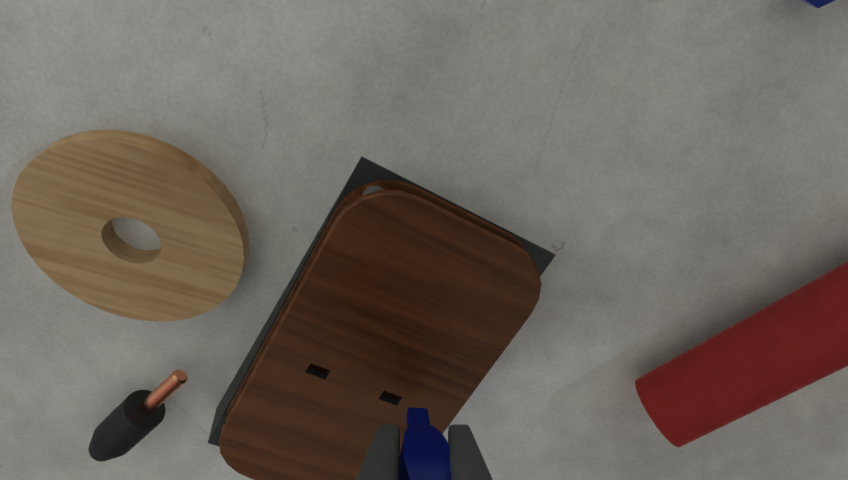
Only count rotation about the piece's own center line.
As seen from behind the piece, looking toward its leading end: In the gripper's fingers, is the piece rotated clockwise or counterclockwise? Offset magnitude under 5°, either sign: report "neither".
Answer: clockwise
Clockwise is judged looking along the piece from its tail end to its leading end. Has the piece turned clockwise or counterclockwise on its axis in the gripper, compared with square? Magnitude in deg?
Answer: clockwise, 10°
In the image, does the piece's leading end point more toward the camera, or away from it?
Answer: away
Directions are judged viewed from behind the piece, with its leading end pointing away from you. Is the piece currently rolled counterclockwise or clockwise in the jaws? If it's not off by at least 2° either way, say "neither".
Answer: clockwise
